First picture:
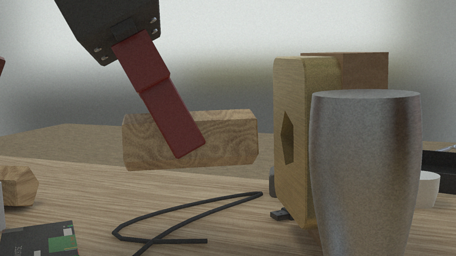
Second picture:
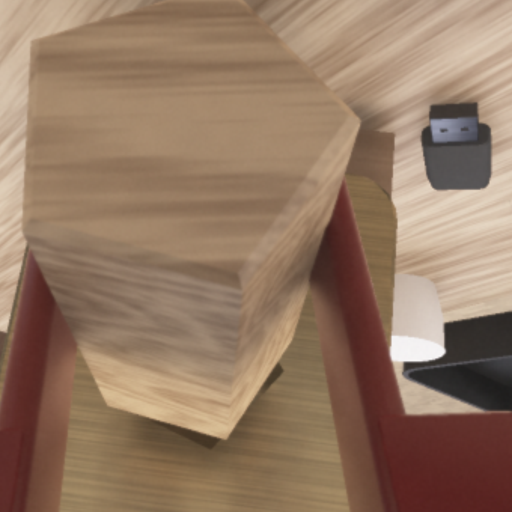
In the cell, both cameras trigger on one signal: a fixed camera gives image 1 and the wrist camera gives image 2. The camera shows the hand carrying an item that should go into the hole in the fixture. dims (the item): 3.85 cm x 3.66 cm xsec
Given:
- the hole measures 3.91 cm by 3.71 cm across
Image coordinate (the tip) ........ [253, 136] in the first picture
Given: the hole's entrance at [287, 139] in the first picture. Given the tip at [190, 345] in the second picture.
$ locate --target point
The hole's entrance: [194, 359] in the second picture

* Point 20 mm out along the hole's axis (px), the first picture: [258, 141]
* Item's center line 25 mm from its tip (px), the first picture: [217, 138]
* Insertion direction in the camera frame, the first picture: [0.99, -0.05, 0.12]
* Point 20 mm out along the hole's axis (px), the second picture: [192, 334]
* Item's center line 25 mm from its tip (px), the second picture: [187, 304]
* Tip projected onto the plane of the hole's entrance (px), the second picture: [192, 374]
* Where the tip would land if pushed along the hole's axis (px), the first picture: [287, 134]
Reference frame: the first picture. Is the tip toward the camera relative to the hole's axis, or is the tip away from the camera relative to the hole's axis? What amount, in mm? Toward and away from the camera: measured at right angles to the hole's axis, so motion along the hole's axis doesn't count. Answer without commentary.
Toward, 0.5 mm
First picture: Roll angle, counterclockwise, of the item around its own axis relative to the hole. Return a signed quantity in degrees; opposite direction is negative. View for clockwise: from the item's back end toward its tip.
+9
